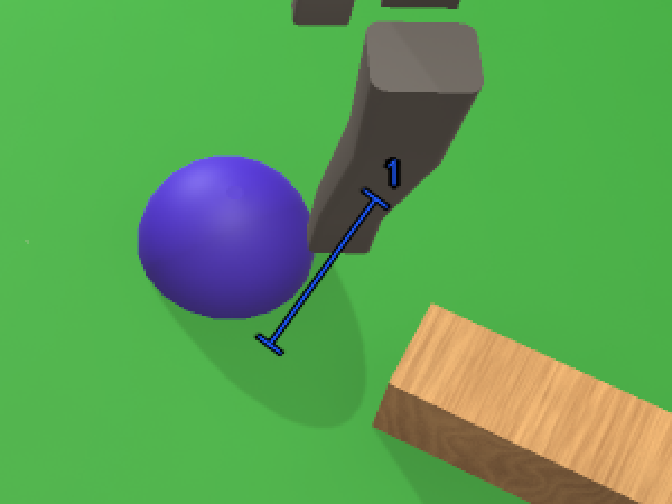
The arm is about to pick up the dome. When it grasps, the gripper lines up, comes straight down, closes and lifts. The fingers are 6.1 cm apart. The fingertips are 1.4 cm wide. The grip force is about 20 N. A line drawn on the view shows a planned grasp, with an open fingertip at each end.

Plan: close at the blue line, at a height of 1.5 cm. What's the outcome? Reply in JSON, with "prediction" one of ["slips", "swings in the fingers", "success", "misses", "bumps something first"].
{"prediction": "misses"}
